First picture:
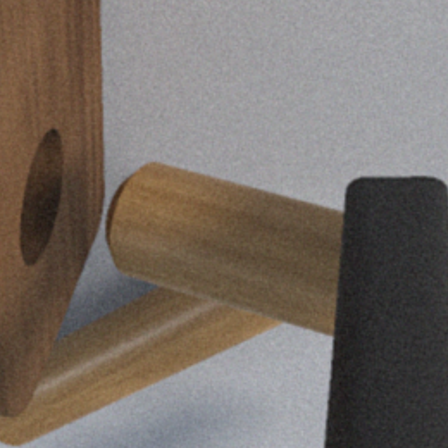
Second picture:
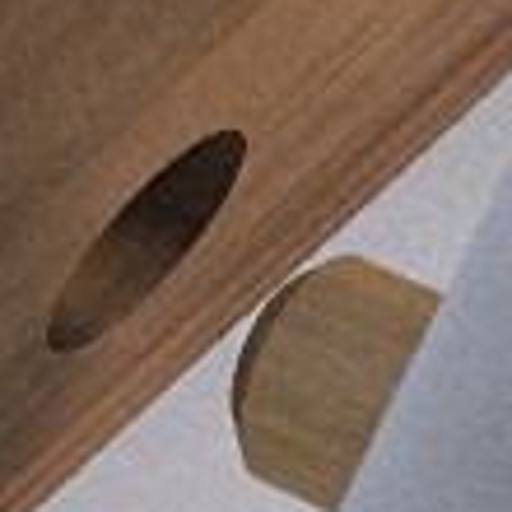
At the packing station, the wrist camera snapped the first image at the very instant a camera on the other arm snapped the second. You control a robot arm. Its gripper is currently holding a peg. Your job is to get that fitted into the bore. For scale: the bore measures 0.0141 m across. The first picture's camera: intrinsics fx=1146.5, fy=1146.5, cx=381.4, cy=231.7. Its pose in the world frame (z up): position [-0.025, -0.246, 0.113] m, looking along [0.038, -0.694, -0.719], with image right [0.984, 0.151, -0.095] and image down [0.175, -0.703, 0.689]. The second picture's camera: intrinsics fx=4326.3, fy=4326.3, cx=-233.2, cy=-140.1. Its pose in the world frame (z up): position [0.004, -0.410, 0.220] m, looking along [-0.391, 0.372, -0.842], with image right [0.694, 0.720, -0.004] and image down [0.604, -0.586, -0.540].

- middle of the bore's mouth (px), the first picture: [42, 197]
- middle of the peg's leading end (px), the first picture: [127, 214]
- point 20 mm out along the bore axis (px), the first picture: [239, 232]
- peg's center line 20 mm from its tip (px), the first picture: [308, 265]
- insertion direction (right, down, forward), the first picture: [-0.98, -0.17, -0.04]
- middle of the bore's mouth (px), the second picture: [147, 241]
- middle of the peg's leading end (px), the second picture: [279, 353]
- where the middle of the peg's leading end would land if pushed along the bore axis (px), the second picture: [147, 238]
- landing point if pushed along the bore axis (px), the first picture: [42, 199]

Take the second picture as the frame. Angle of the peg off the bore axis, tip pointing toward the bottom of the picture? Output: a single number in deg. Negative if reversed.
+14.8

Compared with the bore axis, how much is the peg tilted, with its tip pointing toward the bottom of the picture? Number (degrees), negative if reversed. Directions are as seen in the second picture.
+14.8

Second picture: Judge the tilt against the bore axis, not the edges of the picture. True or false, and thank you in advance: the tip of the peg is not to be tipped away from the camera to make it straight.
True

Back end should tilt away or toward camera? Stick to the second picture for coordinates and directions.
away

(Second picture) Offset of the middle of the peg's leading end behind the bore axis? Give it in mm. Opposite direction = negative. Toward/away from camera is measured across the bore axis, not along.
-0.2

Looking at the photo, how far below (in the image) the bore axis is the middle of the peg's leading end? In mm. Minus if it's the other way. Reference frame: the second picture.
-0.1

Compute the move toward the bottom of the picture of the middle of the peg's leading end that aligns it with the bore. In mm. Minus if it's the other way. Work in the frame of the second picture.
+0.1

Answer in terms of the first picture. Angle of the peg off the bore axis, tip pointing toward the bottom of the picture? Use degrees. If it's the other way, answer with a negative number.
-5.2
